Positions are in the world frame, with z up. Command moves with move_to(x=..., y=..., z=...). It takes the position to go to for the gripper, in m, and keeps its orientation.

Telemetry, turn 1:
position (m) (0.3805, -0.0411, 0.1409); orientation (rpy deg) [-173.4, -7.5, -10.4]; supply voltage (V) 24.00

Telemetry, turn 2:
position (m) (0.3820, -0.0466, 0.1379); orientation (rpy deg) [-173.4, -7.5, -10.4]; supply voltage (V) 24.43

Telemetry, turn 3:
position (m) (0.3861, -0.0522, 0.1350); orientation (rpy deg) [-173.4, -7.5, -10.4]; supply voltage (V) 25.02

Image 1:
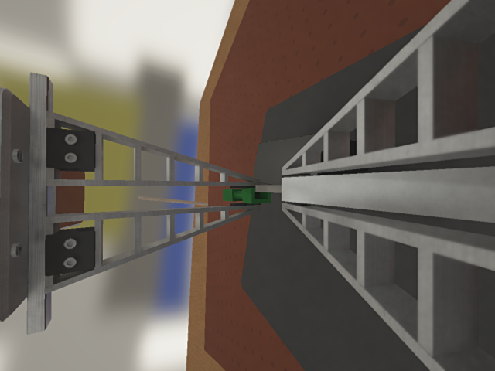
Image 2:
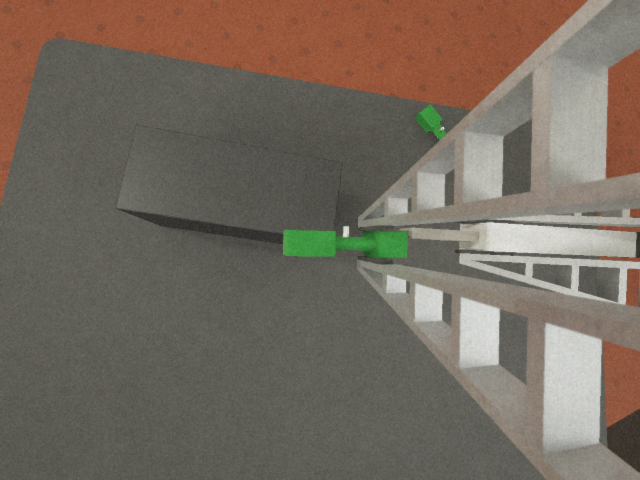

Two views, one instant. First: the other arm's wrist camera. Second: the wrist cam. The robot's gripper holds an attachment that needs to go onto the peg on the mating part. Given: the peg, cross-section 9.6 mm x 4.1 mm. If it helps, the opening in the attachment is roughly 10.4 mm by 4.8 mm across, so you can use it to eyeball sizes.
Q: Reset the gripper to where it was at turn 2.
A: move_to(x=0.3820, y=-0.0466, z=0.1379)
